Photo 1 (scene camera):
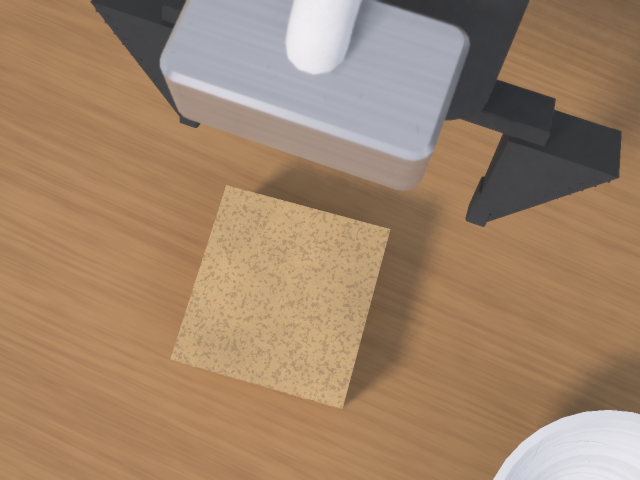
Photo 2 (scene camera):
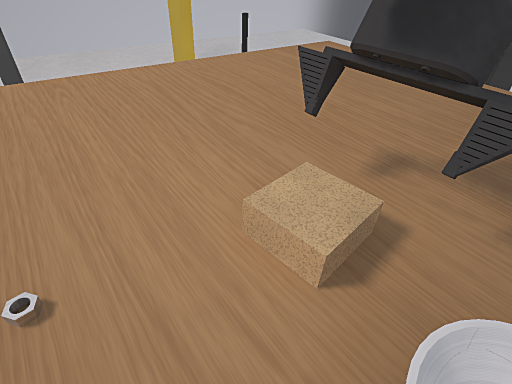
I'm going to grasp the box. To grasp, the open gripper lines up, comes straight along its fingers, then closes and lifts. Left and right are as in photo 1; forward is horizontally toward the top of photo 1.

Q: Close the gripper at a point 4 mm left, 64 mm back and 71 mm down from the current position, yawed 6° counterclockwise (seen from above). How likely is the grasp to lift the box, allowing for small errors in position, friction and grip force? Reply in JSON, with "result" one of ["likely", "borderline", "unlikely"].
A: {"result": "unlikely"}
